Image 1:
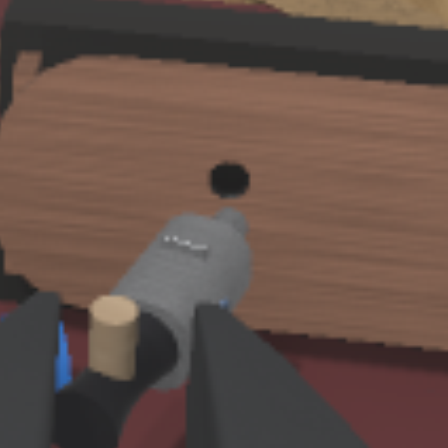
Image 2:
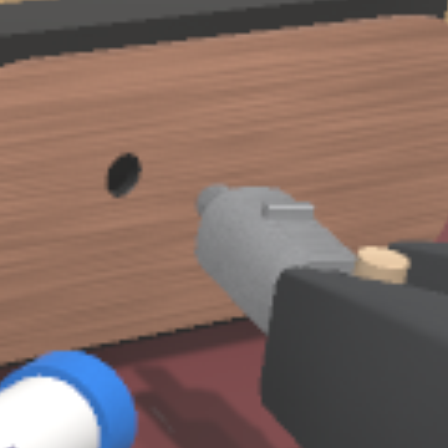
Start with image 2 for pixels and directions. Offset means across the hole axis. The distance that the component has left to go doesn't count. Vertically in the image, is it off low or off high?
High
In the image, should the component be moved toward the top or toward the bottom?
Bottom
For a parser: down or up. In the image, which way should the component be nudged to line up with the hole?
down
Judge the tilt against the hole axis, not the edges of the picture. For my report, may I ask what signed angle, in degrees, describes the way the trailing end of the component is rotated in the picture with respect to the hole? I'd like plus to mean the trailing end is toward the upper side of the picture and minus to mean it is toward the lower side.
-12°
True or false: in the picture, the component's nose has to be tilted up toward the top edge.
False
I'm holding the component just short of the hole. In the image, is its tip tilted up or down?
Up
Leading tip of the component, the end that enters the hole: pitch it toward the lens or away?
Toward the lens
